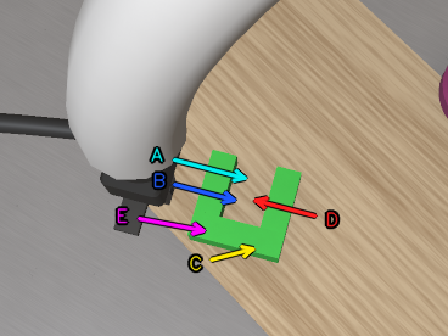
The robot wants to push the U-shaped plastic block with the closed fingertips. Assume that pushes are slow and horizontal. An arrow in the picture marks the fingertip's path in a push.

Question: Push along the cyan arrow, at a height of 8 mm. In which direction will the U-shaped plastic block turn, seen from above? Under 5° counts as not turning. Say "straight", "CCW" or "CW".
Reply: CW
